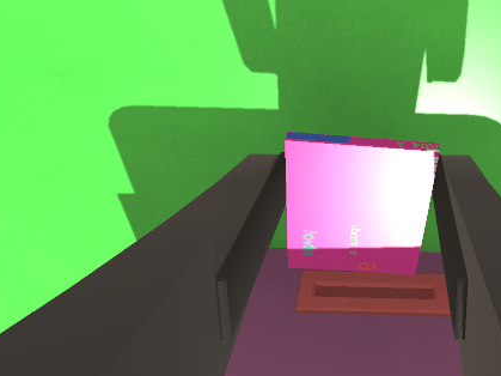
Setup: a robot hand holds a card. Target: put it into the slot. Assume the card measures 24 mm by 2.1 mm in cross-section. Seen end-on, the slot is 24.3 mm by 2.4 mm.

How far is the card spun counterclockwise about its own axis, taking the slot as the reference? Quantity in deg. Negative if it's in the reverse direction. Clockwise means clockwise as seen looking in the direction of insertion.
2
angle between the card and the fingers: 67 degrees
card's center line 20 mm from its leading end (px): (358, 194)
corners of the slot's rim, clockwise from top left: (316, 283), (432, 286), (432, 296), (315, 293)
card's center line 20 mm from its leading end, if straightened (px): (347, 194)
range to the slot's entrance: 13.1 cm
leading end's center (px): (352, 267)
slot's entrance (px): (374, 290)
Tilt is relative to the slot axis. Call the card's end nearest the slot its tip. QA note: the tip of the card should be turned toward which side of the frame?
Right
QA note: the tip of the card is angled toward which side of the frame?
Left
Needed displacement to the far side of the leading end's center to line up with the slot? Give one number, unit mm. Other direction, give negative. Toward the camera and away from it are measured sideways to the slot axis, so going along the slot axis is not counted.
3.2
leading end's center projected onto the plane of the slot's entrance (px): (354, 304)
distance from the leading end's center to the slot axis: 5.3 mm
